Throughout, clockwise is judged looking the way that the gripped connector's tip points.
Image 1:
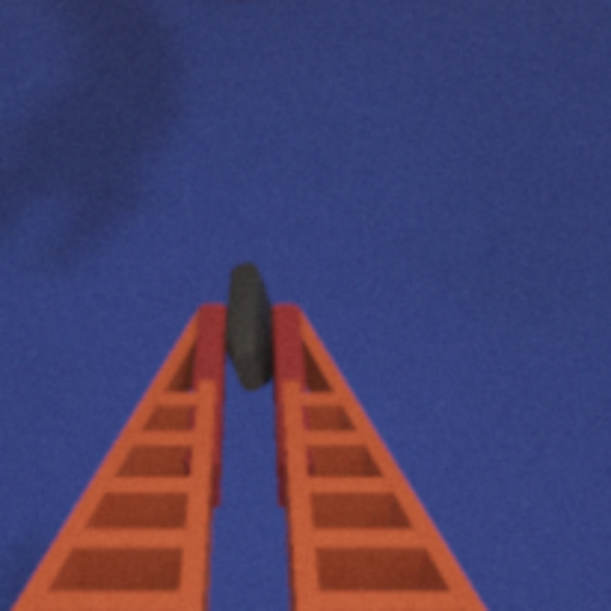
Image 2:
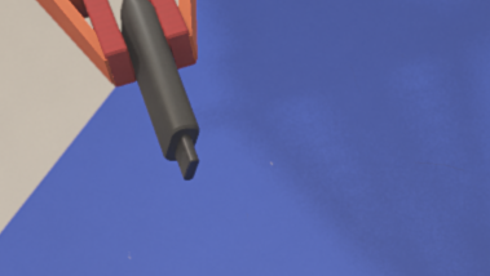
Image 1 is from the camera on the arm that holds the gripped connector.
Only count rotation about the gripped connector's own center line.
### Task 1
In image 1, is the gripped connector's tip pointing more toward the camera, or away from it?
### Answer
Away
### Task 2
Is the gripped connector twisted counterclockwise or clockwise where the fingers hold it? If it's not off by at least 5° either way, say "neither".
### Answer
Counterclockwise
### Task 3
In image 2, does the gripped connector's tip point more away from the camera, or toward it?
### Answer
Toward
